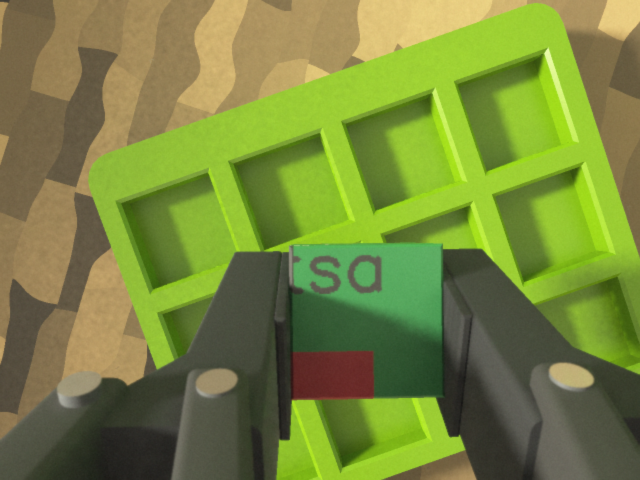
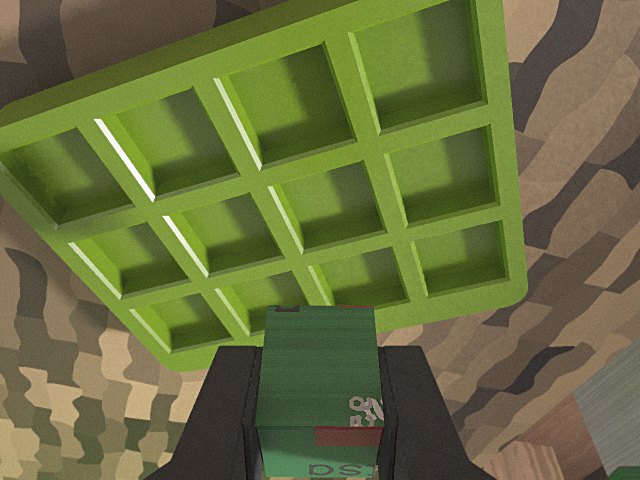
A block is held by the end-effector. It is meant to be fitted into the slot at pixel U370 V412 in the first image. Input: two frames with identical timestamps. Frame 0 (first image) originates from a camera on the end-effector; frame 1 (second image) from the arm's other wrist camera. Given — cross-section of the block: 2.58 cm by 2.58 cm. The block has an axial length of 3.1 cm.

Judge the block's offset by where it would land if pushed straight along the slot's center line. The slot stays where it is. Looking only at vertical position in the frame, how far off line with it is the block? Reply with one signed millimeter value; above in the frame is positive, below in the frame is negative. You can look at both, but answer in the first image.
+41.4 mm
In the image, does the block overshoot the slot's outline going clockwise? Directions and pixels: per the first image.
Yes.
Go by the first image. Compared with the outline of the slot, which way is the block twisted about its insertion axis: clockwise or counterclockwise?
It's twisted clockwise.
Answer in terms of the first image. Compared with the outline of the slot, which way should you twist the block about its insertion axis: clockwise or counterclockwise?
Twist it counterclockwise.
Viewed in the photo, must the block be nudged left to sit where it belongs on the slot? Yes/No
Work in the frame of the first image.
No
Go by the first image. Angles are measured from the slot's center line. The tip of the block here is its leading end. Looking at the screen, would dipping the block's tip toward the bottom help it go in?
No
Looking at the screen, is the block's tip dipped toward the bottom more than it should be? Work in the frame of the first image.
Yes
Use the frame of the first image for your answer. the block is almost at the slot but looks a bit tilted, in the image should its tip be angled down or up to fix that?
its tip should be angled up.
